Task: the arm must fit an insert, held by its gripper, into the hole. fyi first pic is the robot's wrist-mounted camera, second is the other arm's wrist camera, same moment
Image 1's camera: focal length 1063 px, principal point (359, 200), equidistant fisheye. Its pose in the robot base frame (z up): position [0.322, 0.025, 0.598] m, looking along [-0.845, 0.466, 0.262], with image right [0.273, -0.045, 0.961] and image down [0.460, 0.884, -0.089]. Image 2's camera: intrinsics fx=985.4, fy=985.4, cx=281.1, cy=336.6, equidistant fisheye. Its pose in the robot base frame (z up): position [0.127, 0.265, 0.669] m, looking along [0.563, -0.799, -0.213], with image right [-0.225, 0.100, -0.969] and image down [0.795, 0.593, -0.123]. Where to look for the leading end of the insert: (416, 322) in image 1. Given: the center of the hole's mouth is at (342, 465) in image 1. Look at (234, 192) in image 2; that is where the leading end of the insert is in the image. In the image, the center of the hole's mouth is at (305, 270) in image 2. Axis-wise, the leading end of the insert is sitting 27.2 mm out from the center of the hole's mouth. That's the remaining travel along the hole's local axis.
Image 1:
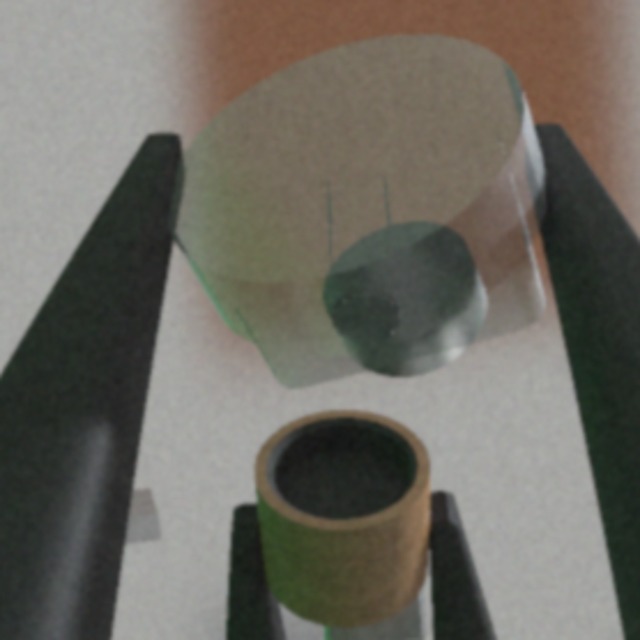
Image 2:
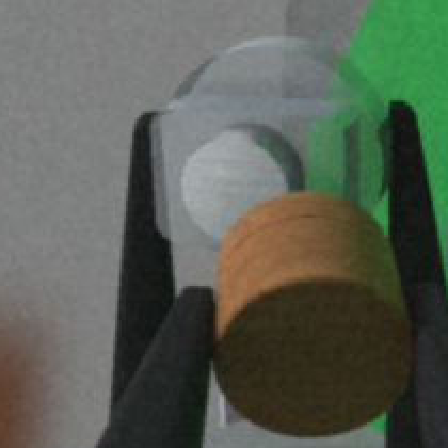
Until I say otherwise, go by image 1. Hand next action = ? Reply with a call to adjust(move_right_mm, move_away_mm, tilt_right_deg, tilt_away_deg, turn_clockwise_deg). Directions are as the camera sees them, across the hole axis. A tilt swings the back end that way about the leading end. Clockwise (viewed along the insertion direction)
adjust(-11.3, -0.4, 17, 10, 0)
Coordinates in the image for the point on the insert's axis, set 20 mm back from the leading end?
(371, 219)
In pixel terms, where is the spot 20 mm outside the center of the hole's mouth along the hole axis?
(338, 365)
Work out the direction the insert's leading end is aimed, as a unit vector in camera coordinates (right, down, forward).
[0.32, 0.73, 0.60]
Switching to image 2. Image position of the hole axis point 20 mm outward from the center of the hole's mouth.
(299, 208)
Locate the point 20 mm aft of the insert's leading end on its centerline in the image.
(266, 162)
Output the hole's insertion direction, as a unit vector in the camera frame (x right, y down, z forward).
[0.03, 0.58, -0.81]
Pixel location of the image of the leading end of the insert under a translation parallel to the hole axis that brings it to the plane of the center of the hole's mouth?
(232, 272)
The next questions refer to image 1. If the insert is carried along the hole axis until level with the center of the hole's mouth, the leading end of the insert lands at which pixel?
(414, 463)
